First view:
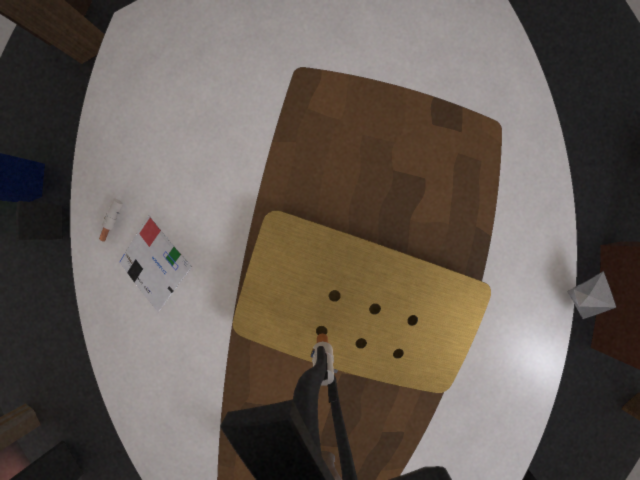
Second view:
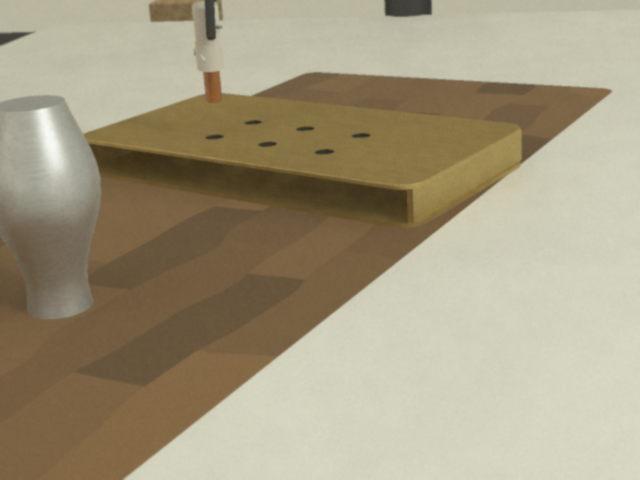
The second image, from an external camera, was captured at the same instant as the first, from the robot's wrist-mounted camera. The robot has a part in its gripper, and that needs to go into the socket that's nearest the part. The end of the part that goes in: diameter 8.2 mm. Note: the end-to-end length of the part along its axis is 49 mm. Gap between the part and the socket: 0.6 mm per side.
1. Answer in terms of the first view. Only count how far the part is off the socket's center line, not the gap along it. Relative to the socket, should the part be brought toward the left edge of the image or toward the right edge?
It should be brought toward the left edge.
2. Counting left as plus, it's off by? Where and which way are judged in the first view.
-1.1 mm
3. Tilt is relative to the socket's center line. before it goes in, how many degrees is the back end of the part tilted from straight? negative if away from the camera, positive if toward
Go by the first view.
-7°
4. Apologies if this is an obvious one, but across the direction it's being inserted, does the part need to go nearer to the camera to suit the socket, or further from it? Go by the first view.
further
